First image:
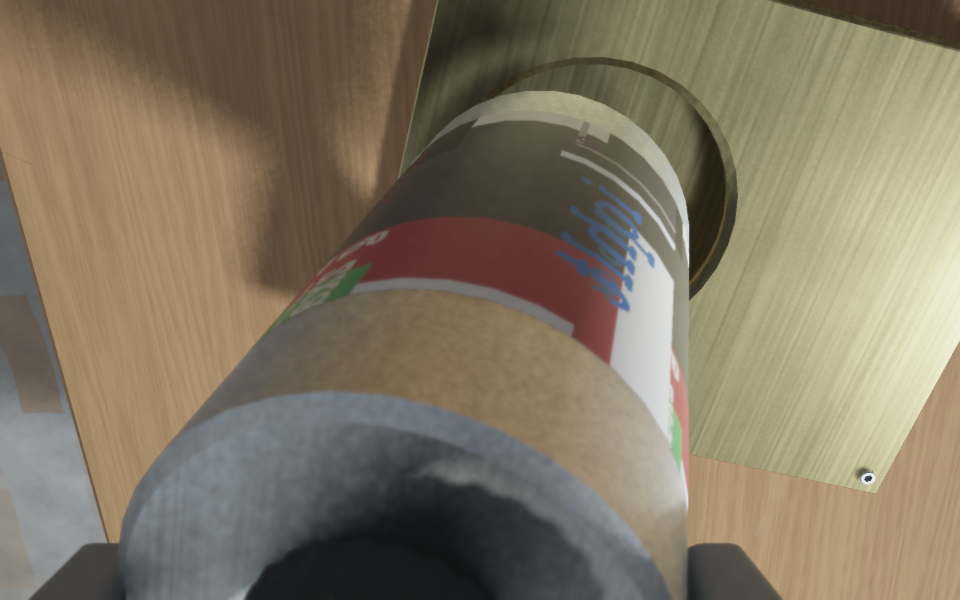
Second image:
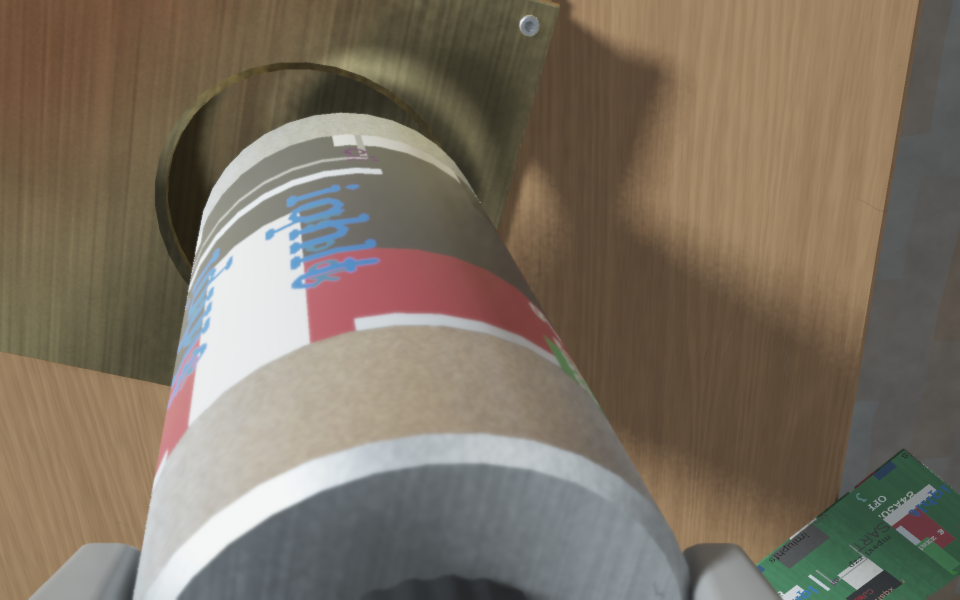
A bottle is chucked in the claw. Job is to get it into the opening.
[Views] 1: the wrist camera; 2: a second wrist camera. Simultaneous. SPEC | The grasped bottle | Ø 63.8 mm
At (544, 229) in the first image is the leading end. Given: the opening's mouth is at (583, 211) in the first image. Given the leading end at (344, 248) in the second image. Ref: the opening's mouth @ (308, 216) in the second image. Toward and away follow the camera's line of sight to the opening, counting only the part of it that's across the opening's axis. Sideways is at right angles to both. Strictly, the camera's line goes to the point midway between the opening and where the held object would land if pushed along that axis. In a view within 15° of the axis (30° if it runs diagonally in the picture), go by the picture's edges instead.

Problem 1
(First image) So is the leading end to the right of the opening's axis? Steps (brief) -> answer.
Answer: Leading end at (544, 229), opening at (583, 211)
Gap along the axis ≈ 15.8 mm
Pushed straight in, it lands at (540, 204)
Its miss has a component of 41.3 px left
Scale that way ≈ 4.16 px/mm
Offset = 41.3 / 4.16 = 9.9 mm
Final answer: no
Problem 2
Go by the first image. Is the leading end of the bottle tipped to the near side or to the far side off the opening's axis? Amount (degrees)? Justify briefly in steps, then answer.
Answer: Leading end at (544, 229)
50 mm back along its center line: (505, 332)
If it were straight, that would be at (561, 335)
The difference has a component of 12.1 px to the near side
At about 4.95 px/mm, that's 12.1 / 4.95 = 2.4 mm
Its tail end leans asin(2.4 / 50) = 3° that way, so its leading end points to the far side
Final answer: far side, 3°
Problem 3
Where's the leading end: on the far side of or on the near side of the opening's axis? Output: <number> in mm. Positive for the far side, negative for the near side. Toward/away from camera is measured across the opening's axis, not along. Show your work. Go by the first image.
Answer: The first image: leading end at (544, 229), opening at (583, 211)
The second image: leading end at (344, 248), opening at (308, 216)
Let g be the gap along the axis, d the offset away from the first image's camera, and s the offset to the right in the first image
s ≈ -9.9 mm
In the first image it looks 1.3 mm out along the axis: 0.37 g + 0.93 d + 0.05 s = 1.3
In the second image it looks 3.3 mm out along the axis: 0.4 g - 0.69 d + 0.6 s = 3.3
Solving: g = 15.7 mm, d = -4.3 mm
Final answer: -4.3
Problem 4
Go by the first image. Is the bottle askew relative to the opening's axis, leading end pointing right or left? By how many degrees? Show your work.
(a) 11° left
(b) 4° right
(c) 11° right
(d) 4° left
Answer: Leading end at (544, 229)
50 mm back along its center line: (505, 332)
If it were straight, that would be at (561, 335)
The difference has a component of 54.6 px left
At about 5.62 px/mm, that's 54.6 / 5.62 = 9.7 mm
Its tail end leans asin(9.7 / 50) = 11° that way, so its leading end points right
Final answer: c
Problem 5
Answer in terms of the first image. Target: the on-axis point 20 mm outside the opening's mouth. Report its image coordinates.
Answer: (592, 243)
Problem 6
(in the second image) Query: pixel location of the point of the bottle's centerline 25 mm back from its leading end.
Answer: (353, 295)
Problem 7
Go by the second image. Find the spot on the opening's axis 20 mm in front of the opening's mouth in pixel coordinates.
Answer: (294, 248)
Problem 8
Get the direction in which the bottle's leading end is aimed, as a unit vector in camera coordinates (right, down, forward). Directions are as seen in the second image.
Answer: [-0.20, -0.44, 0.88]
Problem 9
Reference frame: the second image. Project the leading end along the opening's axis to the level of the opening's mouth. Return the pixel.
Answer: (353, 223)
